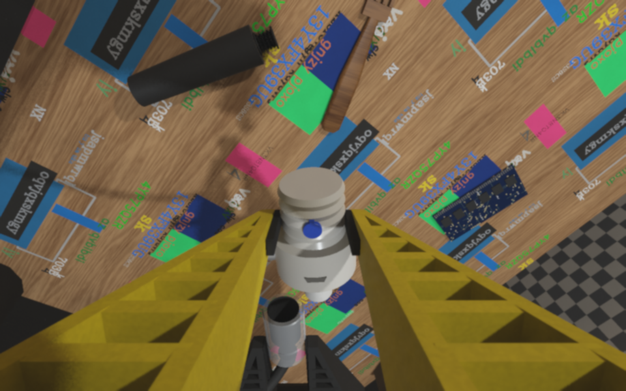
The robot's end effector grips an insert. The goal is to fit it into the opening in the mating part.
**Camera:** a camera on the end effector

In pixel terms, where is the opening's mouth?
[283, 308]
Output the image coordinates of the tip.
[318, 292]
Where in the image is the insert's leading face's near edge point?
[319, 302]
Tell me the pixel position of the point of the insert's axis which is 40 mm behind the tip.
[312, 203]
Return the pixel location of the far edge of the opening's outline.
[282, 296]
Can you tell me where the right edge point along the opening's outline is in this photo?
[299, 307]
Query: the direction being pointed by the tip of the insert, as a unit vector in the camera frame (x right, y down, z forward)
[0.06, 0.84, 0.55]
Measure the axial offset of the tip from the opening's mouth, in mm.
3 mm
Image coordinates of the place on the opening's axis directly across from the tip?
[282, 303]
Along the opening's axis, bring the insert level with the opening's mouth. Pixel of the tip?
[318, 297]
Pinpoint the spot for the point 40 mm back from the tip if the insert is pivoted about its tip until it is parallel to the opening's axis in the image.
[316, 205]
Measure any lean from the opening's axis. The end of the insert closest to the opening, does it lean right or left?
It leans right.
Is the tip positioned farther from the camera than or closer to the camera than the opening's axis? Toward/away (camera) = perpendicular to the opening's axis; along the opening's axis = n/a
Farther
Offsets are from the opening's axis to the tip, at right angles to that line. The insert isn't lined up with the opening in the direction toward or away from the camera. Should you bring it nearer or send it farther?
Nearer
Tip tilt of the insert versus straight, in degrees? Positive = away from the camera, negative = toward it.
-2°
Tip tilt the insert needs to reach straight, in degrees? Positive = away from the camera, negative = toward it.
+2°
